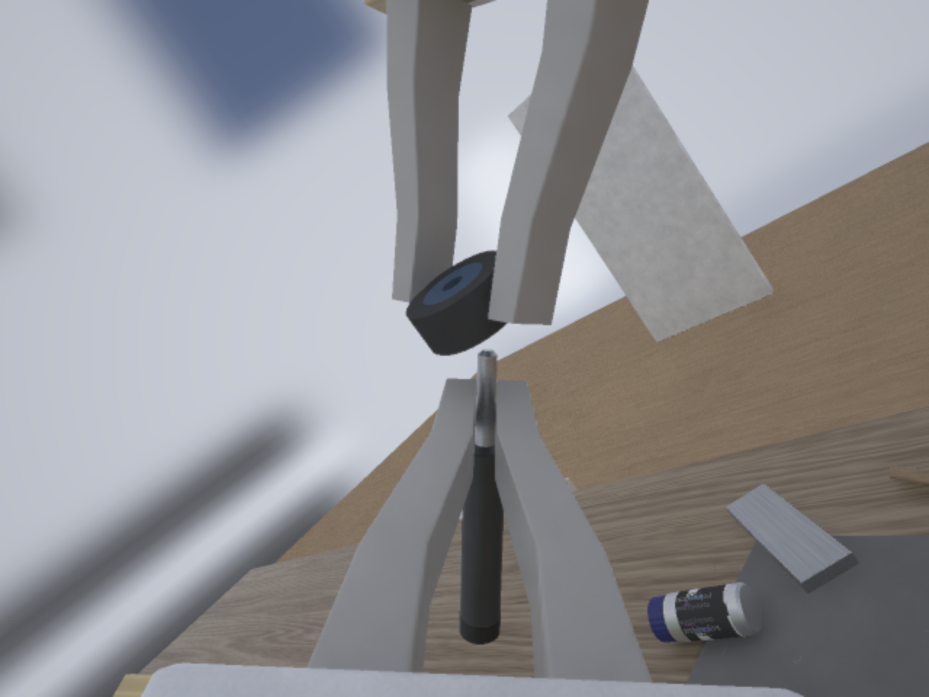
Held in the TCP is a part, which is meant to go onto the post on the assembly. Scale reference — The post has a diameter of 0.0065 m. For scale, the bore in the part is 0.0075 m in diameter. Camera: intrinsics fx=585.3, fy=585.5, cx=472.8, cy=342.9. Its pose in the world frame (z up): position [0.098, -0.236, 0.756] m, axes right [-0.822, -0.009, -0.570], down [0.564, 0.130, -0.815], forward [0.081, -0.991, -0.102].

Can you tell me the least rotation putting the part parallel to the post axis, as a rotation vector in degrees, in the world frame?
[9, -33, 10]
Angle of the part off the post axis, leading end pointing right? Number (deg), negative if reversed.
33
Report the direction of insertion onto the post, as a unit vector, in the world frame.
[0.59, -0.08, -0.81]
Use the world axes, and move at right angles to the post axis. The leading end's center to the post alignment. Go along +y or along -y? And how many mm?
-y, 3 mm
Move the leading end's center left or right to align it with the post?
right
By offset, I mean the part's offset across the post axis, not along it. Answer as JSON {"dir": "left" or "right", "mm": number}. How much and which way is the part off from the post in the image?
{"dir": "left", "mm": 3}
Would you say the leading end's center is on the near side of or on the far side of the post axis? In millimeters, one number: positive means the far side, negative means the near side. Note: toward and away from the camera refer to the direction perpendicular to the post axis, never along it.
-3
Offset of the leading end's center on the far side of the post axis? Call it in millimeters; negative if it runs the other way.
-3
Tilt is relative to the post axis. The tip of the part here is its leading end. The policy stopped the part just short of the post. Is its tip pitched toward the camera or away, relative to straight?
Its tip is pitched away from the camera.
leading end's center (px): x=478, y=321
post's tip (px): x=487, y=350
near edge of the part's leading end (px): x=484, y=342
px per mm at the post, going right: 3.1
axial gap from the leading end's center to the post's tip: 10 mm
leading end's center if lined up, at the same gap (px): x=488, y=320
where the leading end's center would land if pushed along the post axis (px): x=477, y=351
